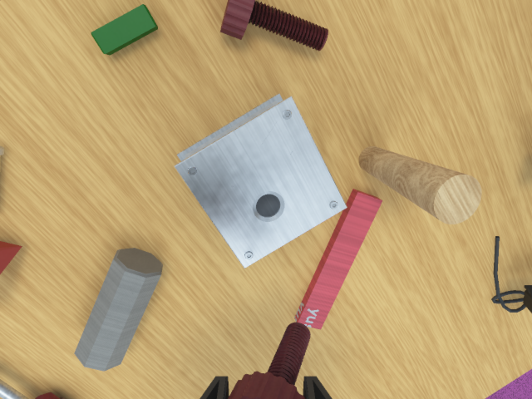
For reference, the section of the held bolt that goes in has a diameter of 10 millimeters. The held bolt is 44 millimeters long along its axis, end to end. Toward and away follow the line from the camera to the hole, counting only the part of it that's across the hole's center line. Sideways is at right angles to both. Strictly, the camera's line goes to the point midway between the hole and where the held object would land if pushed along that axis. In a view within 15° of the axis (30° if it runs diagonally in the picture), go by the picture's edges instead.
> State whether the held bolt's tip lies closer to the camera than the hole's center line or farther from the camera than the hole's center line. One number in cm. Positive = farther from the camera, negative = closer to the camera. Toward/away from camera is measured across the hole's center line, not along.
3.59

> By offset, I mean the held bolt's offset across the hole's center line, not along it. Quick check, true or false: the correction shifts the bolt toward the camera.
True

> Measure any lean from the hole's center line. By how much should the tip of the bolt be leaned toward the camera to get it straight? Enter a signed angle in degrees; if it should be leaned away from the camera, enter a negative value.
13°

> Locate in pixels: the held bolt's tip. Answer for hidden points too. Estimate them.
(298, 332)

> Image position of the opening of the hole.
(268, 206)

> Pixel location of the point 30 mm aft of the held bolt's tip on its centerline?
(275, 392)

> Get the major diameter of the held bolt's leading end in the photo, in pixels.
25 px

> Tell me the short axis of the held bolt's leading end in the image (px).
20 px

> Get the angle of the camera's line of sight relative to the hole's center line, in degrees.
23°

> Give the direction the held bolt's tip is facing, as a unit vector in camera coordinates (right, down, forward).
[0.32, -0.29, 0.90]

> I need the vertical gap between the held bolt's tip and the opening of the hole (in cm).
4.15 cm

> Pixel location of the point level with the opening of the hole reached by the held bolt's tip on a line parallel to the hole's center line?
(276, 276)

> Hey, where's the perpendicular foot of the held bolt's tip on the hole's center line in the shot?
(291, 246)

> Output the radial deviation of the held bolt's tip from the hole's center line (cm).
3.75 cm
